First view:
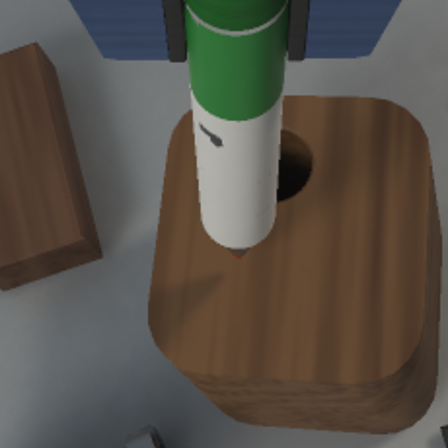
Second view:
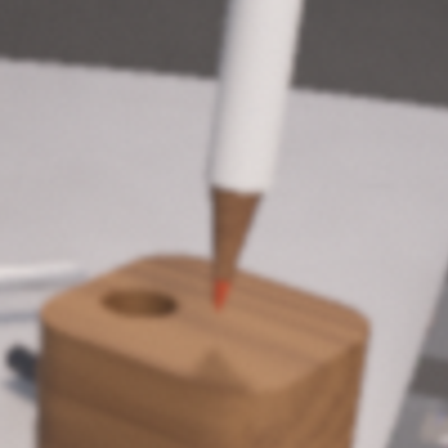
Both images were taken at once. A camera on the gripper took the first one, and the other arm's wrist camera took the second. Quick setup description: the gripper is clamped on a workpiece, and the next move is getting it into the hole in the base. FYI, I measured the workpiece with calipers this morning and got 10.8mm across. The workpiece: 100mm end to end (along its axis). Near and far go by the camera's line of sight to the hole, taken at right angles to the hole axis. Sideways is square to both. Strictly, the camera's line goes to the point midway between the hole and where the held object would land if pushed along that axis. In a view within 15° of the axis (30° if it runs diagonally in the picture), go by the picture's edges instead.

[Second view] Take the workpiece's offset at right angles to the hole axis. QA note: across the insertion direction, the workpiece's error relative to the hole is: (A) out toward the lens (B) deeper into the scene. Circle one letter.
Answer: A
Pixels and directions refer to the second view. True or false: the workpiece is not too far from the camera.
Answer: True
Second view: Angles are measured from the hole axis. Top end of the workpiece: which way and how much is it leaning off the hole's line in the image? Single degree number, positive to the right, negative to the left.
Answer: 4°
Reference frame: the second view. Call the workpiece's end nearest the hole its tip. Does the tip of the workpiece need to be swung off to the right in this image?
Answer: Yes.
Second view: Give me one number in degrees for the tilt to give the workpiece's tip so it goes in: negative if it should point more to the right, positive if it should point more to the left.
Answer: -4°
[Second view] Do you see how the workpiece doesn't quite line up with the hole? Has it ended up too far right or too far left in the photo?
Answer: It's ended up too far right.
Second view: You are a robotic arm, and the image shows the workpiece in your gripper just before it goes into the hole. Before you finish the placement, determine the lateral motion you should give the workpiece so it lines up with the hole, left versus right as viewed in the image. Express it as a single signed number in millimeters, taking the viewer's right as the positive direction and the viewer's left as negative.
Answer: -13 mm
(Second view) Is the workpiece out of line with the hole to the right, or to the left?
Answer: right
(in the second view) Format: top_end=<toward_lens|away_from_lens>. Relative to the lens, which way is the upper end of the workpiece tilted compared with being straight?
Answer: top_end=away_from_lens
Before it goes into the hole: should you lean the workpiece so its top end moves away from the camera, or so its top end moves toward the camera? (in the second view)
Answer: toward
